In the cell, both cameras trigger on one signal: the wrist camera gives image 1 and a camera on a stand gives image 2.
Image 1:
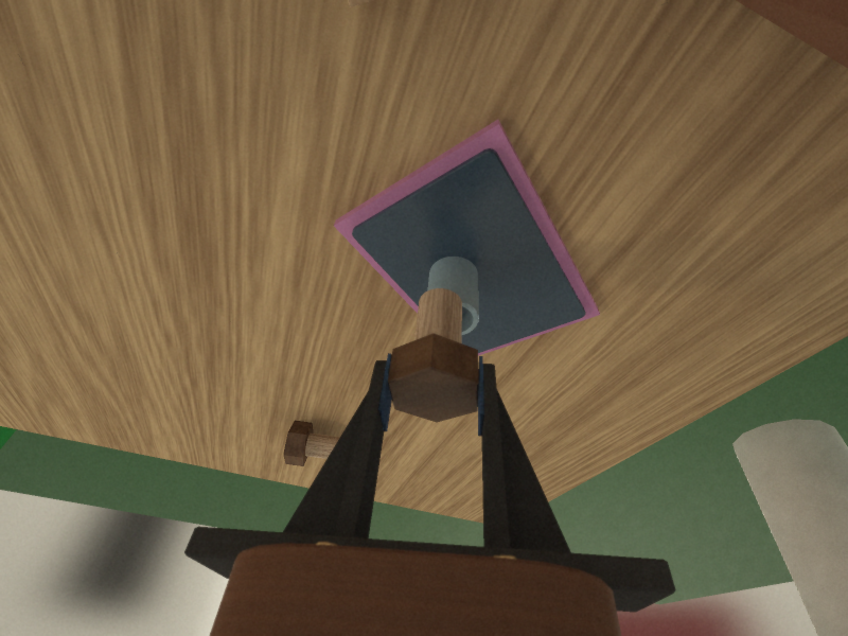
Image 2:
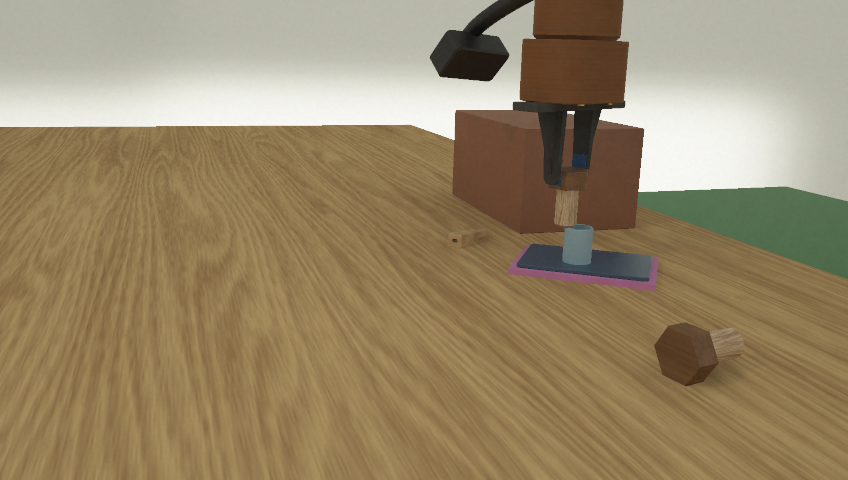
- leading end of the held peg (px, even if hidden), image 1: (440, 301)
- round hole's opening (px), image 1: (451, 319)
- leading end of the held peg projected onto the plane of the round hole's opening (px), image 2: (565, 225)
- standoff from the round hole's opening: 0 mm
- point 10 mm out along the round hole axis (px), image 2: (580, 214)
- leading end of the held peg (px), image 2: (565, 225)

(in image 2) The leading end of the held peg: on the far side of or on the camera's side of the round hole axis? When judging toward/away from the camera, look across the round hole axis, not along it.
far side
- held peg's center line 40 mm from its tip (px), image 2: (568, 173)
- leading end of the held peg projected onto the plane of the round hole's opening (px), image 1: (440, 301)
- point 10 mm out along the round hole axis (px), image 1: (450, 338)
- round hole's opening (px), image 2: (579, 227)
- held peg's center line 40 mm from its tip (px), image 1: (434, 388)

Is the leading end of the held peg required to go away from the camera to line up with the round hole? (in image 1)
yes

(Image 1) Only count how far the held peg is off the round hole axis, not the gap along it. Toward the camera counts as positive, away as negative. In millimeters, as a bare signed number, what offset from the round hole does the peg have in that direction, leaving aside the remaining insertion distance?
10
